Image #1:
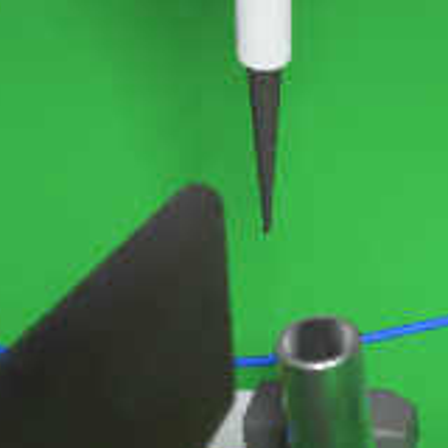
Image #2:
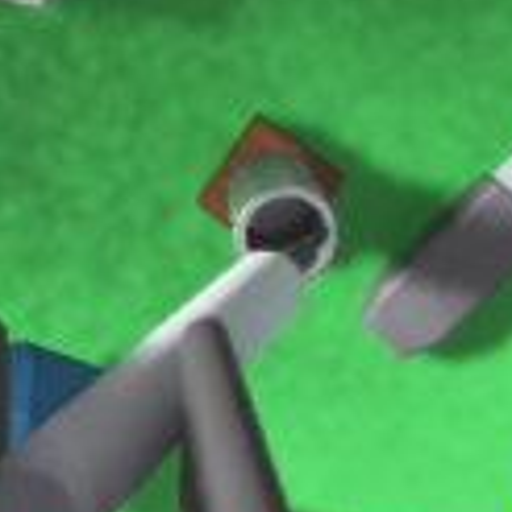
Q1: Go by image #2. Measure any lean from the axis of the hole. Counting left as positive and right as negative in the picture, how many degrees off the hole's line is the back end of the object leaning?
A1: 14°
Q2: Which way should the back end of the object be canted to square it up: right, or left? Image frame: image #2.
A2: It should be canted right.
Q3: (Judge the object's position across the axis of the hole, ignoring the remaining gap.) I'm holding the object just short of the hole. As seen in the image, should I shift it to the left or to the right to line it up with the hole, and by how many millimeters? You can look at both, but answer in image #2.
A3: To the left, 3.6 mm
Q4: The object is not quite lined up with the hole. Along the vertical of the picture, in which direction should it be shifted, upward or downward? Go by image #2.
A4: Downward
